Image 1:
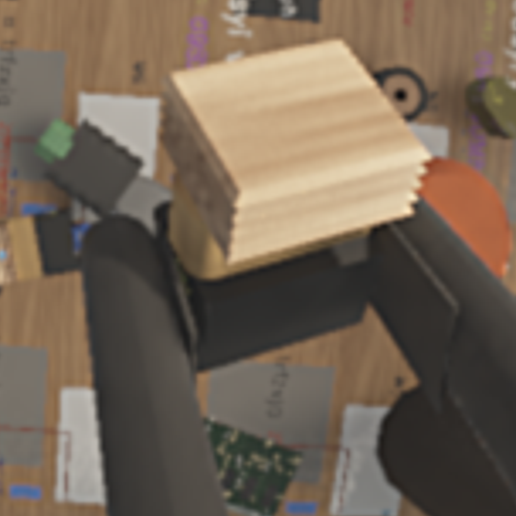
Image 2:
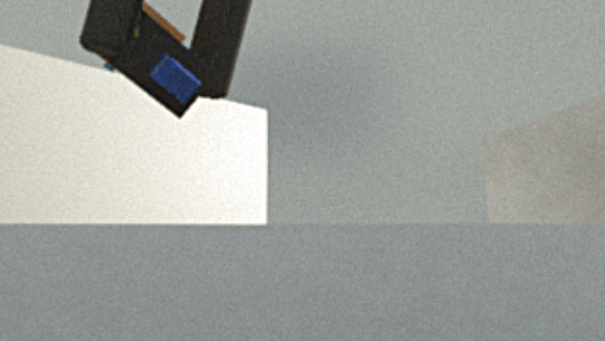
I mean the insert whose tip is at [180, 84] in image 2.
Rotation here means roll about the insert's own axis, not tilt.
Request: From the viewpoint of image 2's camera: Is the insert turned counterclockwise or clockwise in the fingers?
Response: clockwise

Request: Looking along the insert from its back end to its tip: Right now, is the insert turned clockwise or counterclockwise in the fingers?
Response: counterclockwise

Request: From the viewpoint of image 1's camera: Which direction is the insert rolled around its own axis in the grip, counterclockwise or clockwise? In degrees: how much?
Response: counterclockwise, 14°
